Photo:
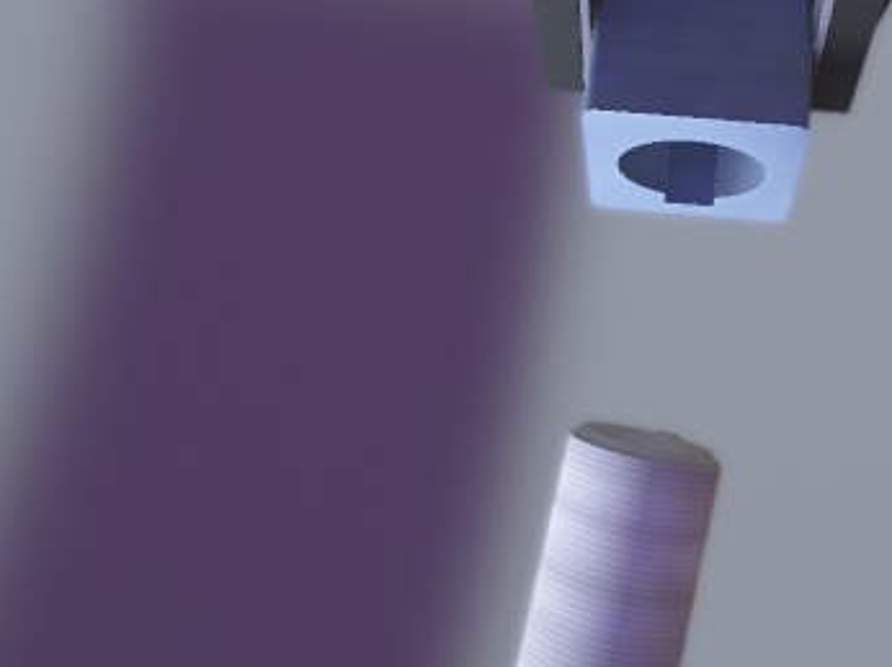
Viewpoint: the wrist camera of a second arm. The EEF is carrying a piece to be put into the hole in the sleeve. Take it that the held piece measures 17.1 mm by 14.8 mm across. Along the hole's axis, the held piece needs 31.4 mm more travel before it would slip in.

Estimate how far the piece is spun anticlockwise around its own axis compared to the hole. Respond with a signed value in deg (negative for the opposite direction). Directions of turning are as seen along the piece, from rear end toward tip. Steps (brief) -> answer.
Across its tip, its midline runs from (586, 421) to (711, 455)
Matched to the hole, that would run from (583, 423) to (713, 454)
So it's rolled about 12° anticlockwise
=> 12
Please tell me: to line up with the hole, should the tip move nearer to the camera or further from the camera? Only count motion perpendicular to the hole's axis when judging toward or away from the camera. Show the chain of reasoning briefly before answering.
Tip at (648, 438), hole at (691, 170)
Gap along the axis ≈ 31.4 mm
Pushed straight in, it lands at (674, 135)
Its miss has a component of 33.1 px nearer to the camera
Scale that way ≈ 3.58 px/mm
Offset = 33.1 / 3.58 = 9.2 mm
=> Further
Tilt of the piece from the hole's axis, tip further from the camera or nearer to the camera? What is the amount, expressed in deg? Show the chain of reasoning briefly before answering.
If it were straight, the piece would be seen about 79° from end-on
It's seen about 97° from end-on
Its rear end leans 97 - 79 = 18° further from the camera, so its tip points nearer to the camera
=> 18 deg nearer
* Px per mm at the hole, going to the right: 8.9
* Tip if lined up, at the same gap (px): (668, 457)
